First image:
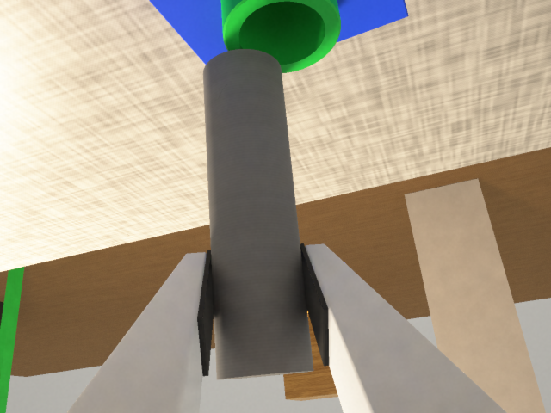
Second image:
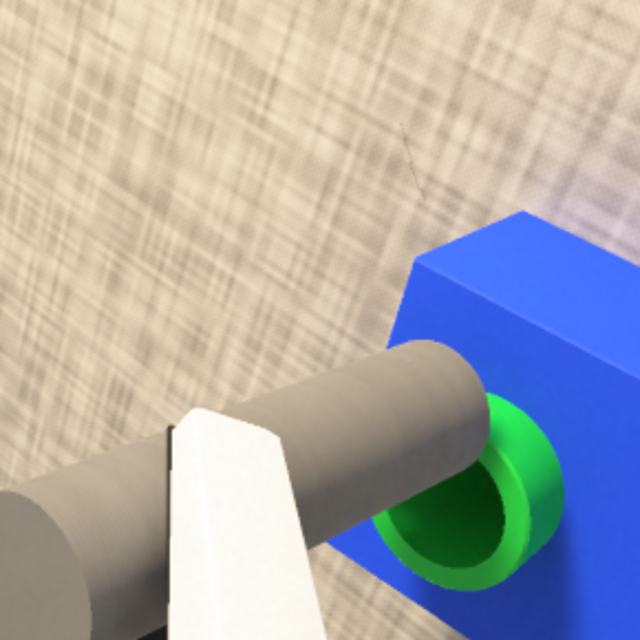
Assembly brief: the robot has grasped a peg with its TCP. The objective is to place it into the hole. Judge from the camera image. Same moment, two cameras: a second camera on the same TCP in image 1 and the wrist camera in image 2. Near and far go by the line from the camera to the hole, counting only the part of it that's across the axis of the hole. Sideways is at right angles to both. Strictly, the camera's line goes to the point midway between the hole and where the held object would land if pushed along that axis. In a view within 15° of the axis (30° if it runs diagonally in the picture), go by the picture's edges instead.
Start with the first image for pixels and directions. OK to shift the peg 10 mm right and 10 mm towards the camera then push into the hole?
Not yet. Tilt the peg's back end 5° towards the camera, pivoting on its tip. Then make that move, and guide it straight in.
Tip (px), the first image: (242, 73)
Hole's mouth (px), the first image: (282, 35)
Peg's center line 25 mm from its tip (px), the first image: (249, 167)
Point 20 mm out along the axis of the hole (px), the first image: (291, 109)
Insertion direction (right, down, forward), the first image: [-0.09, -0.91, 0.41]
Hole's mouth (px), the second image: (442, 503)
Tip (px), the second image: (430, 407)
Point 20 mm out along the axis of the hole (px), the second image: (364, 561)
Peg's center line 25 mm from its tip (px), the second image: (315, 458)
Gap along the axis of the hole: 1 mm
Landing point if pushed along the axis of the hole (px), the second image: (433, 405)
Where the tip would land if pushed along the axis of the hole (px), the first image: (242, 70)
